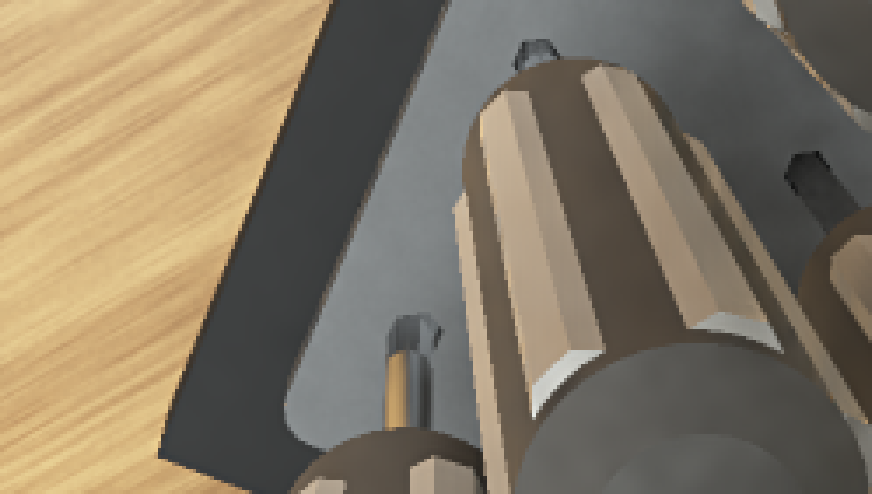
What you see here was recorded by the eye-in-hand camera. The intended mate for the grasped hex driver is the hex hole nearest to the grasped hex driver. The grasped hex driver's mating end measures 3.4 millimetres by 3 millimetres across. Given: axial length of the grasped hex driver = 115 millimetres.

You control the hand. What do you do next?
Twist the grasped hex driver 4 degrees anticlockwise, as seen from its tail end. Move the grasped hex driver 1 mm to the right and 9 mm away from the viewer. Then guide it straight in.
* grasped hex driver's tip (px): [409, 334]
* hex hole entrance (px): [419, 334]
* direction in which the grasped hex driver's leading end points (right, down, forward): [0.00, -0.33, 0.95]
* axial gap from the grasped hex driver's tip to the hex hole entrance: 28 mm
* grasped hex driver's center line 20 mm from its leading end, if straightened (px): [412, 418]
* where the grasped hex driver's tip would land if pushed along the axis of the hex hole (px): [405, 241]
